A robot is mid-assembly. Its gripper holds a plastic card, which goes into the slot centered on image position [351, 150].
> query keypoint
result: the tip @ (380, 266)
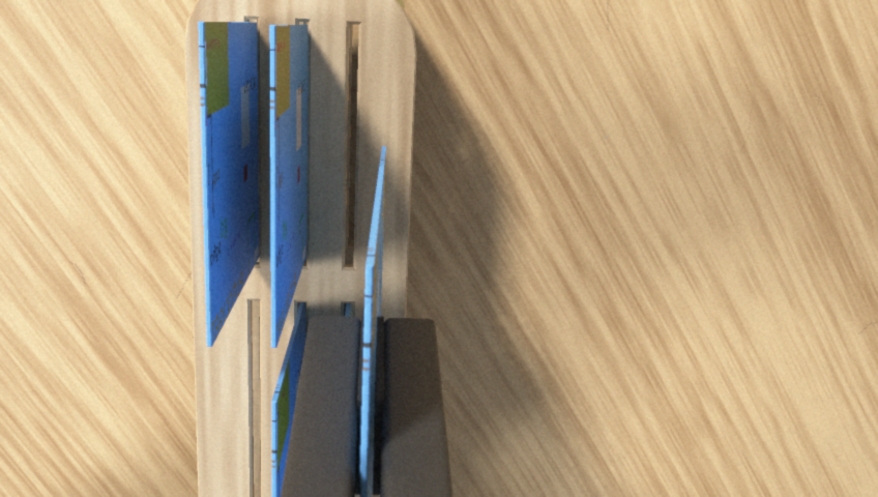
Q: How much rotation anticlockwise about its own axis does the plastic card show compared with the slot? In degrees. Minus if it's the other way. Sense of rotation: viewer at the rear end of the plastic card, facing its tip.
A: 0

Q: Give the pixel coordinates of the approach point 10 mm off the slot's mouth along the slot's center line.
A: (349, 157)

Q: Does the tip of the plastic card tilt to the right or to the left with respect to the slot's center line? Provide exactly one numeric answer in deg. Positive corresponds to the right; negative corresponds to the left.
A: 1

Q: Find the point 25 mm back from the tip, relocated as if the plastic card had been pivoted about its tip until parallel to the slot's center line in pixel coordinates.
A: (380, 303)

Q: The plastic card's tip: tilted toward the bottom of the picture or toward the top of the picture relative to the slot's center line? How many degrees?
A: 1° up

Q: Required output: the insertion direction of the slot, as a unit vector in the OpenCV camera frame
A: [-0.07, -0.26, 0.96]

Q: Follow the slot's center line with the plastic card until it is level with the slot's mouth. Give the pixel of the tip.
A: (380, 254)

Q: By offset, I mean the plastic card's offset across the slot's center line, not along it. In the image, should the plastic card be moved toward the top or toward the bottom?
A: Top

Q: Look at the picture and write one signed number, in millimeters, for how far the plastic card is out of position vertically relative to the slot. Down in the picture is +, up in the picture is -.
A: +24.4 mm

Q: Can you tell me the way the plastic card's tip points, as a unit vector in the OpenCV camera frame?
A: [-0.04, -0.28, 0.96]

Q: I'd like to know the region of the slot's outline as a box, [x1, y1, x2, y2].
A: [344, 25, 358, 267]

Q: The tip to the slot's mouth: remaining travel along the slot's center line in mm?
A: Unclear from nearly end-on: probably 0 to 15 mm. A side view would settle it.

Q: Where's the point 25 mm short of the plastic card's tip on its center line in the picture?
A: (377, 305)
